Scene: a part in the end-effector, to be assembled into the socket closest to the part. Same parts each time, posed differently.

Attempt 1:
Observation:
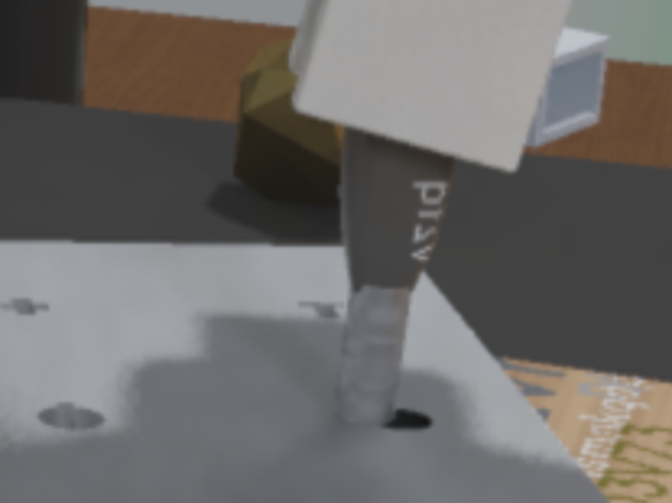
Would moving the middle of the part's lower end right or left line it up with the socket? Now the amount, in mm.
3.5 mm right
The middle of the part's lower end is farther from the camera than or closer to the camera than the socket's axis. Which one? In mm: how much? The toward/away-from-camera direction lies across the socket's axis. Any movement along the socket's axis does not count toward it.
0.4 mm closer
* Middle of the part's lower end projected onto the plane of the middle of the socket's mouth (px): (363, 417)
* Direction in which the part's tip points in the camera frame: [-0.12, 0.93, 0.34]
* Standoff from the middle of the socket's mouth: 0.3 mm

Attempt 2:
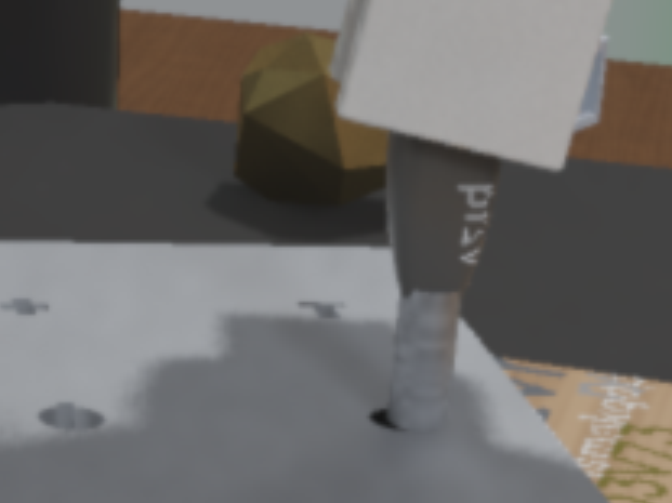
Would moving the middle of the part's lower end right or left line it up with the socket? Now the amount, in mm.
1.6 mm left
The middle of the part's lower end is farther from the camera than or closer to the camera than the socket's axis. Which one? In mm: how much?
0.9 mm closer
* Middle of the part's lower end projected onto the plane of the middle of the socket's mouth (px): (417, 424)
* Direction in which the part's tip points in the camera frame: [-0.08, 0.94, 0.32]
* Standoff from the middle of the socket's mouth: 0.3 mm

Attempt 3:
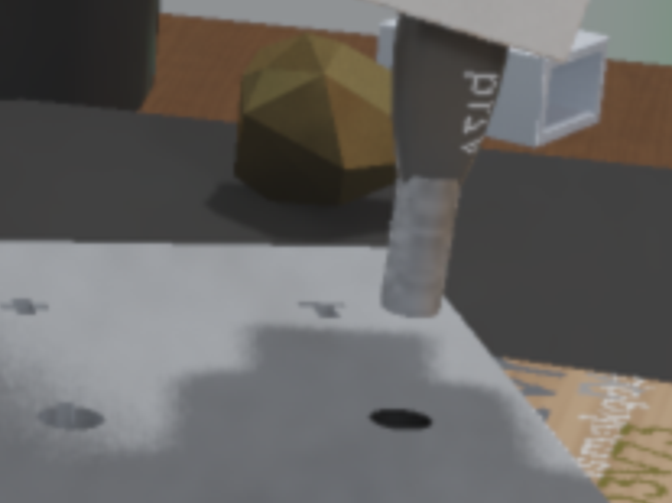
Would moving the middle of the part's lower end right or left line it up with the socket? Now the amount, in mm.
0.2 mm right
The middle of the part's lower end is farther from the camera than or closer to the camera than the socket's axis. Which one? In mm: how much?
1.6 mm farther
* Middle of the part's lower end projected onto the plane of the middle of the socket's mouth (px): (399, 413)
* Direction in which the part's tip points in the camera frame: [-0.13, 0.93, 0.34]
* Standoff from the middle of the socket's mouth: 10.6 mm

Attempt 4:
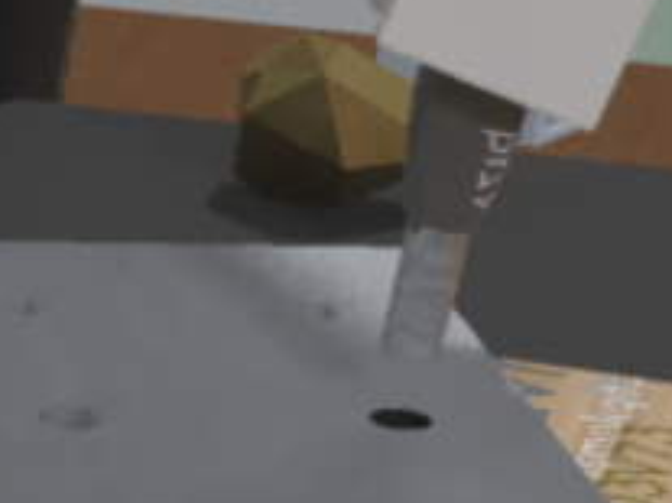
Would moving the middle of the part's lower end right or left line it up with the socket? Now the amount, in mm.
0.2 mm left
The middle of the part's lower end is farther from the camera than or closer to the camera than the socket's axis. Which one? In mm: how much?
1.4 mm closer
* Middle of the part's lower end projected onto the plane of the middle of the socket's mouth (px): (402, 424)
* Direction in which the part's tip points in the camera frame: [-0.20, 0.89, 0.41]
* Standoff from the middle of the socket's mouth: 7.1 mm

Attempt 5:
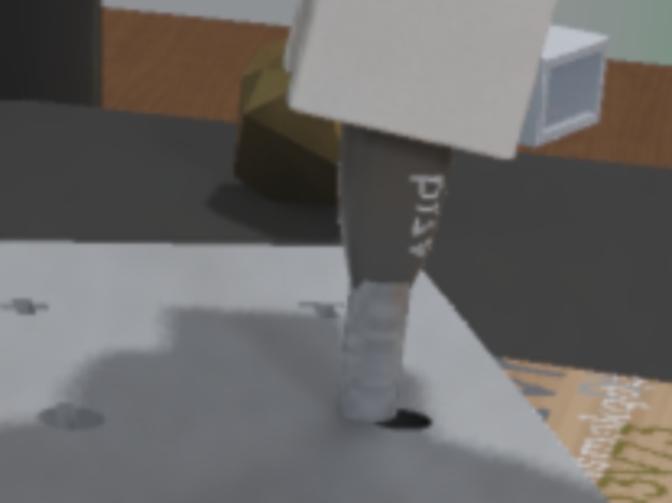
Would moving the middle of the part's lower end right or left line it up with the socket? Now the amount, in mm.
3.4 mm right
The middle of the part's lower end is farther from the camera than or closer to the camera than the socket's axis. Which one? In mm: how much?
0.4 mm closer
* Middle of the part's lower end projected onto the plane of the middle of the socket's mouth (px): (365, 417)
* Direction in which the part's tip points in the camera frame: [-0.10, 0.94, 0.32]
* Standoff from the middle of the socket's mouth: 0.6 mm

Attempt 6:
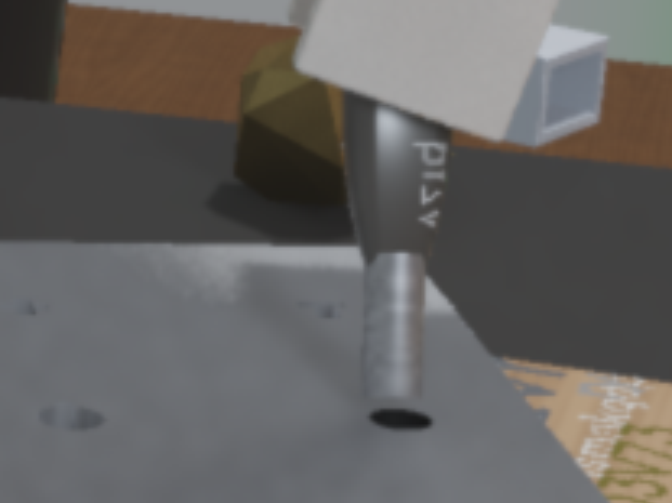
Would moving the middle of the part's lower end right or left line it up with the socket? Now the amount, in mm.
1.0 mm right
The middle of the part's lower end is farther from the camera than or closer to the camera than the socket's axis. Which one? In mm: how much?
1.1 mm farther
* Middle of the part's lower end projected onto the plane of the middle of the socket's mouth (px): (390, 414)
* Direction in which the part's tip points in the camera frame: [-0.02, 1.00, -0.01]
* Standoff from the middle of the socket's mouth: 1.7 mm
